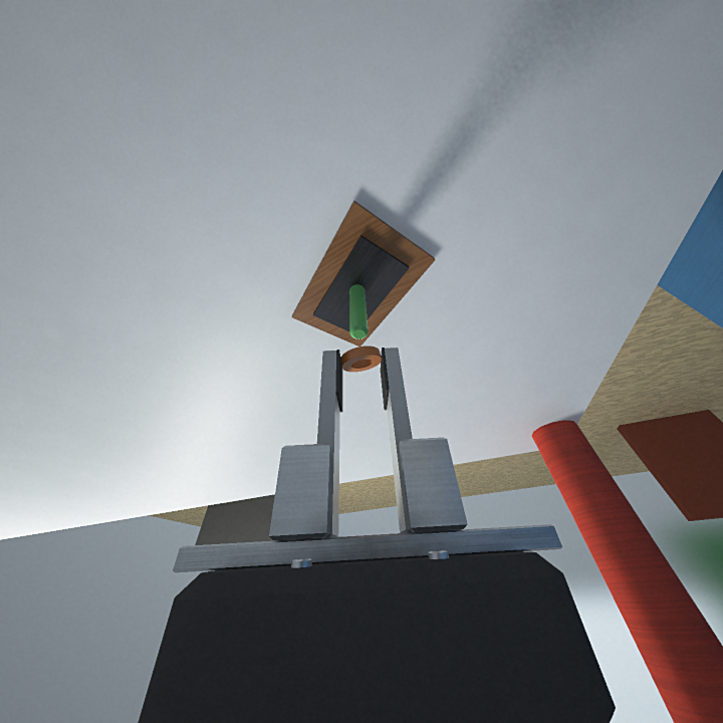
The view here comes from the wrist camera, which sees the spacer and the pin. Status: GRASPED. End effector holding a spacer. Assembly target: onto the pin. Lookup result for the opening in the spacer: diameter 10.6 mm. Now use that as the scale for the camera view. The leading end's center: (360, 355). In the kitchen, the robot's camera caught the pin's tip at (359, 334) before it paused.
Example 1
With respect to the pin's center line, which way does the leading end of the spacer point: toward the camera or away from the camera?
toward
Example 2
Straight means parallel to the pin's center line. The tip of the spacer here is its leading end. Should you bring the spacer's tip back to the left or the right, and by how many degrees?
The right, 9°
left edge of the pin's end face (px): (353, 334)
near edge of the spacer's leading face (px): (360, 346)
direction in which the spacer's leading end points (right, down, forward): [-0.21, -0.90, 0.38]
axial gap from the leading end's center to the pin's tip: 0.014 m
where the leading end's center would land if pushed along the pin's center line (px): (359, 335)
